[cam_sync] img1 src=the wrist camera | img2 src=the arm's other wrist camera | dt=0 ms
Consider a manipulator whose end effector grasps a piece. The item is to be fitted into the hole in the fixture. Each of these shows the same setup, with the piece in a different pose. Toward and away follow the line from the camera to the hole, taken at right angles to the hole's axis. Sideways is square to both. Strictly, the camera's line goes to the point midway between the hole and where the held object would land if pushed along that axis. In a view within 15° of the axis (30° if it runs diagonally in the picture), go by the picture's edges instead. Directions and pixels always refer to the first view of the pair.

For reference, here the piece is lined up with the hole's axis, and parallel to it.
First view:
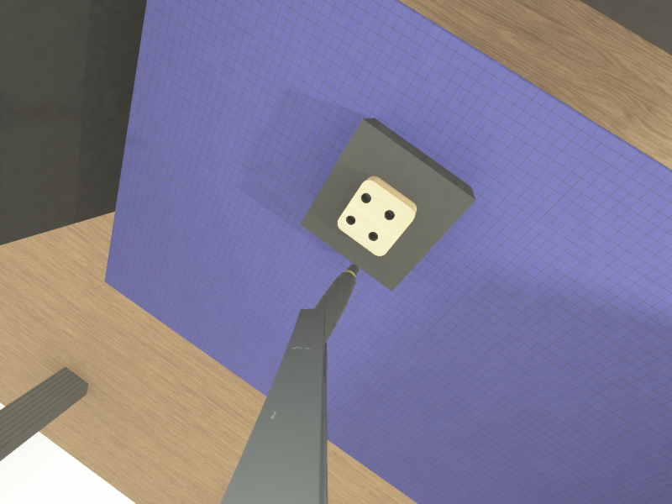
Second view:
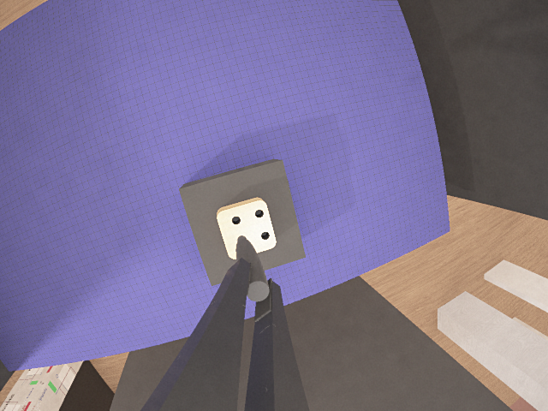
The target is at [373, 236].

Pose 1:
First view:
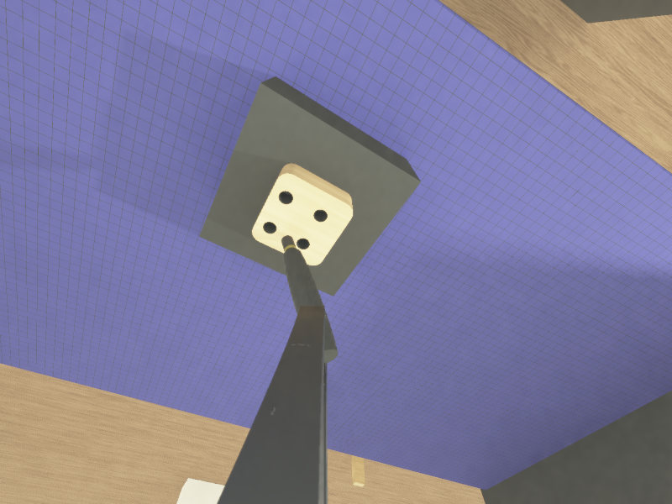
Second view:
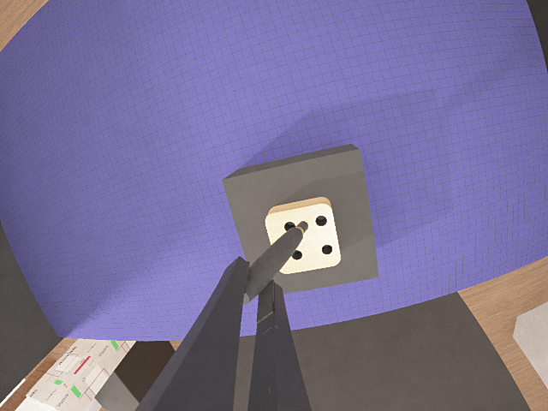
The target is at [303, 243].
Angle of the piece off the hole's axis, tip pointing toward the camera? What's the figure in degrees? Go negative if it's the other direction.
4
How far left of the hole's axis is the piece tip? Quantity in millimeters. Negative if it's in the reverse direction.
11
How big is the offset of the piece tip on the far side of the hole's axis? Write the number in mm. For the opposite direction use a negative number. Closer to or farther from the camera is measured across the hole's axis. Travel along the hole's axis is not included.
-3
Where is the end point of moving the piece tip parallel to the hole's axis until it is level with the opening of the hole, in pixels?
[287, 237]
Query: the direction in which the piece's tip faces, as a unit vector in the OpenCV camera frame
[-0.31, -0.64, 0.70]
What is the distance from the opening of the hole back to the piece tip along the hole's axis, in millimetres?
4
